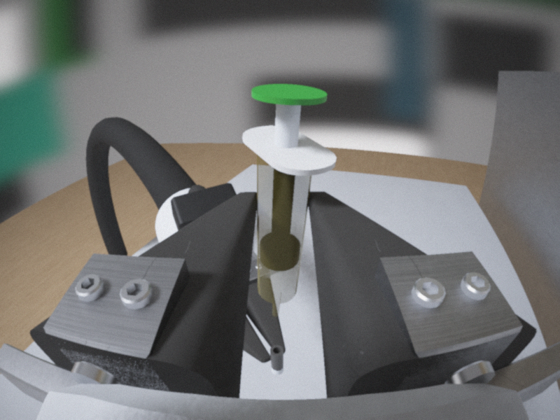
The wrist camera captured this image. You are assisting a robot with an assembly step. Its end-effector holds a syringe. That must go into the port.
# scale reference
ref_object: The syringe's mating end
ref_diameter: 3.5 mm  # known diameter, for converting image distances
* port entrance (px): (276, 350)
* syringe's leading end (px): (275, 314)
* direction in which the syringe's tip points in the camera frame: [-0.05, 0.81, 0.58]
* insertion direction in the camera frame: [0.01, 0.86, 0.51]
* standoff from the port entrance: 28 mm
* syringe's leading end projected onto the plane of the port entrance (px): (276, 345)

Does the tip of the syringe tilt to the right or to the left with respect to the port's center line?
left

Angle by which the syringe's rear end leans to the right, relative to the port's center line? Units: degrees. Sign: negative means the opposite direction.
3

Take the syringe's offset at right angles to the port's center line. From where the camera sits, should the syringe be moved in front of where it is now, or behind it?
in front

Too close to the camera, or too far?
Too far.

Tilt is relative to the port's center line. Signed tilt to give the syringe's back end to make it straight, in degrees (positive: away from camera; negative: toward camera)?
+5°
